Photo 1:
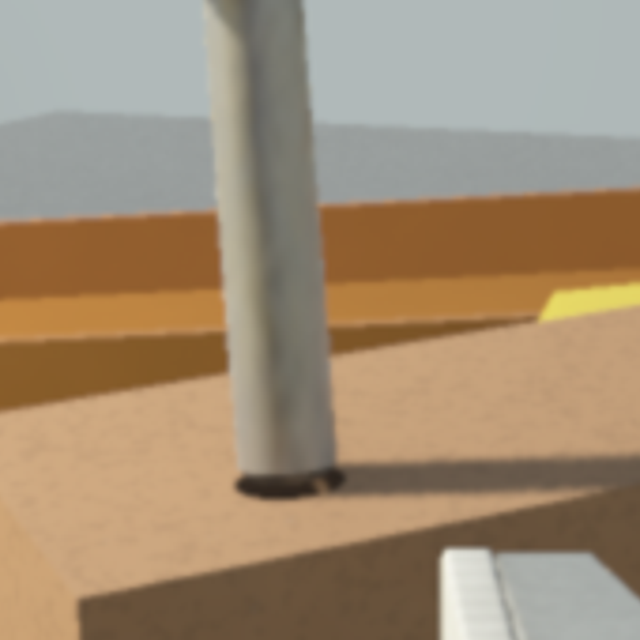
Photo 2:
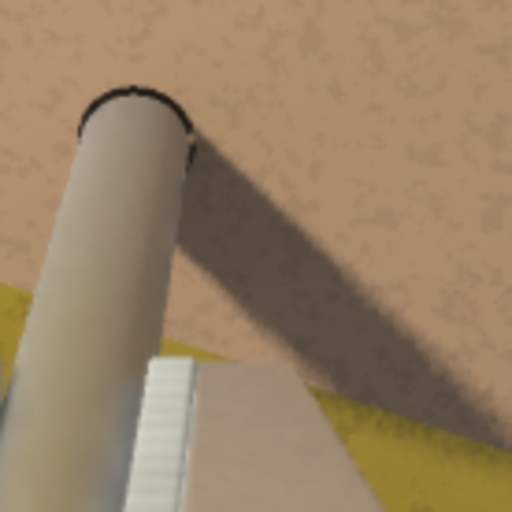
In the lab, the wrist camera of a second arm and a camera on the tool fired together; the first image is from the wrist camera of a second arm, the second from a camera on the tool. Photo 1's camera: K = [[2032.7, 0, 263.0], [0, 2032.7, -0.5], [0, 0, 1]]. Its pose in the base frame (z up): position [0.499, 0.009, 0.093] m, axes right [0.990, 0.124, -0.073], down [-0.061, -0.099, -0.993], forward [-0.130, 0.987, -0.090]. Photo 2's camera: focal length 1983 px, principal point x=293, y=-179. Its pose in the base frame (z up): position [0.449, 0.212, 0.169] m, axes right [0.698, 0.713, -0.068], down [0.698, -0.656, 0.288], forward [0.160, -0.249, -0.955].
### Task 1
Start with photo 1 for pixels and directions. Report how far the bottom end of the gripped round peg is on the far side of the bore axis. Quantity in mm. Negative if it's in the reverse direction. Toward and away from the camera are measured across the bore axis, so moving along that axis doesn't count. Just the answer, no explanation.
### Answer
0
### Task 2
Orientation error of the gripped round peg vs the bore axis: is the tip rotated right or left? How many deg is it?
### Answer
0 degrees
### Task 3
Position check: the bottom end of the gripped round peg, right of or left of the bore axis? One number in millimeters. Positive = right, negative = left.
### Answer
0
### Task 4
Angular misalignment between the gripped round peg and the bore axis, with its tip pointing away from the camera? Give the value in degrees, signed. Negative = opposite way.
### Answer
-6
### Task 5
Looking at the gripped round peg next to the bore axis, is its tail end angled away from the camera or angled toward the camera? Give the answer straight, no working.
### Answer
away
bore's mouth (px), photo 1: x=290, y=481
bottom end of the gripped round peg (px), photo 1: x=288, y=475
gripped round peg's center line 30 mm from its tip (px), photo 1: x=258, y=74
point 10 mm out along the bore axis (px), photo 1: x=280, y=350
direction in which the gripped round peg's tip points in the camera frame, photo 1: [0.07, 1.00, -0.02]
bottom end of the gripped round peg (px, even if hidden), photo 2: x=135, y=141
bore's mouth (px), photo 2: x=136, y=141
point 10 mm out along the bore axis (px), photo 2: x=114, y=208
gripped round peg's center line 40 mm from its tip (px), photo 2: x=72, y=431
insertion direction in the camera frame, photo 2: [0.07, -0.29, 0.96]
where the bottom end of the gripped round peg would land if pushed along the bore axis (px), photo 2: x=136, y=139
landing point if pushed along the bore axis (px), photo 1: x=288, y=481
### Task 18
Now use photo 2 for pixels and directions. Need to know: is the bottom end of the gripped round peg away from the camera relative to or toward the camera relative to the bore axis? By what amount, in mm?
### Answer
0 mm
